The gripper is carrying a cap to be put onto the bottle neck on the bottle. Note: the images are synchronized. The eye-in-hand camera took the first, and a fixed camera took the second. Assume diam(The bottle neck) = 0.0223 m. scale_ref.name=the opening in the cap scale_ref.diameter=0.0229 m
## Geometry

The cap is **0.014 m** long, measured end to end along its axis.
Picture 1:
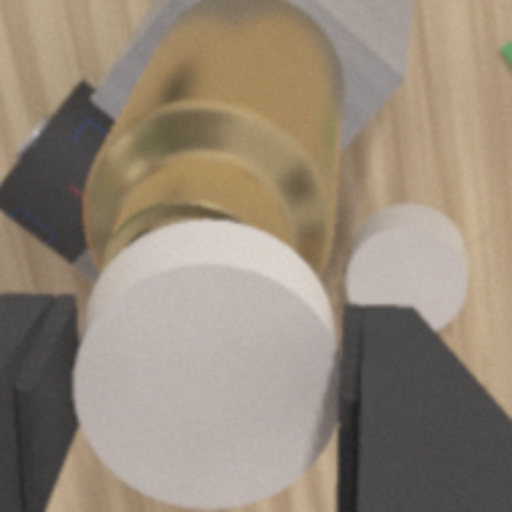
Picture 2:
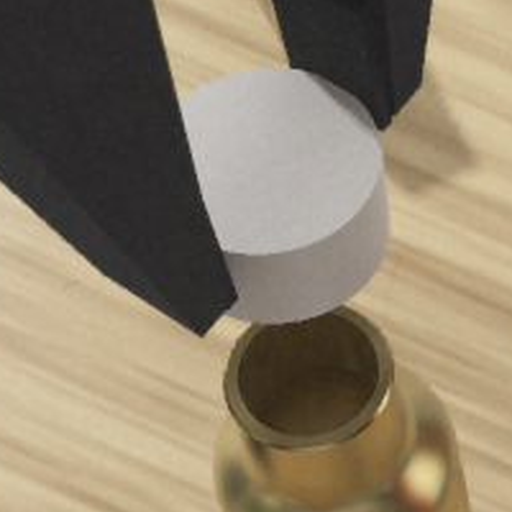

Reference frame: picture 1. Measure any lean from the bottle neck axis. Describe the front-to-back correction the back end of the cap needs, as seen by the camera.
Leaning away from the camera
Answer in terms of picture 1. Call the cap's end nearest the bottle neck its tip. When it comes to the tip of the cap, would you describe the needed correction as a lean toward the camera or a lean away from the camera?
Toward
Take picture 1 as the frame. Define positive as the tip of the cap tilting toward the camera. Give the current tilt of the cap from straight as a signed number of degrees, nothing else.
-2
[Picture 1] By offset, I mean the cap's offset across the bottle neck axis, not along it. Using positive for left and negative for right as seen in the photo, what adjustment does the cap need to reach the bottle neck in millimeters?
+3.7 mm
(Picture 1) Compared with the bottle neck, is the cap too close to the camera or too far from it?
Too close
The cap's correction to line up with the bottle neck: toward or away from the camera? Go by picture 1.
Away
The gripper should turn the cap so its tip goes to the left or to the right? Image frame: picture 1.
So the tip goes to the right.
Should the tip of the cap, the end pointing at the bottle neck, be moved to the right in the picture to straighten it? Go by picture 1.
Yes
